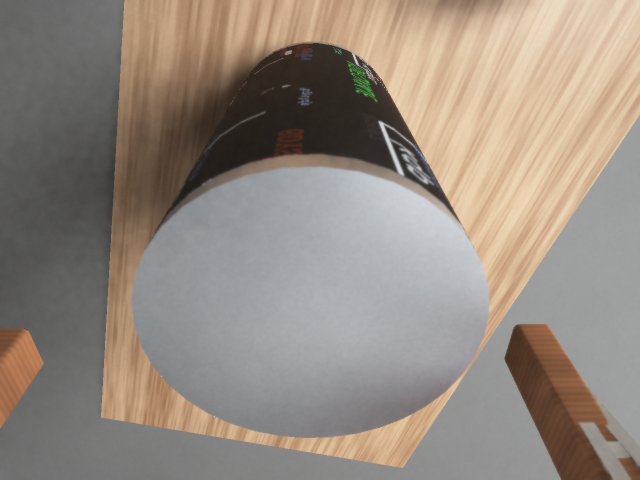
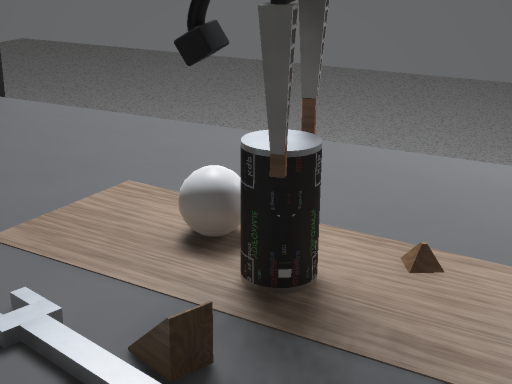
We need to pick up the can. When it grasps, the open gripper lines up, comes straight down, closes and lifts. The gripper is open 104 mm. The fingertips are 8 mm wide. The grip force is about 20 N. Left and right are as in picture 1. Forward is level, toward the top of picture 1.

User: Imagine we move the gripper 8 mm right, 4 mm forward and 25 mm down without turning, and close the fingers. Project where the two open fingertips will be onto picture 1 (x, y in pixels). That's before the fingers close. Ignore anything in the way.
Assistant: (113, 264) and (507, 261)

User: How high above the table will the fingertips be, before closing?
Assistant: 87 mm

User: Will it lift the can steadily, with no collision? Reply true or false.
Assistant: true

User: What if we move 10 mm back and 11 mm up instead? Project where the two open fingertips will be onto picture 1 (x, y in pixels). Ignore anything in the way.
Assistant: (24, 417) and (517, 412)

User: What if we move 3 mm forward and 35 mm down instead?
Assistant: (98, 249) and (465, 246)

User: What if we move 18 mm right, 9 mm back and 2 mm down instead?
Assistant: (131, 365) and (573, 361)
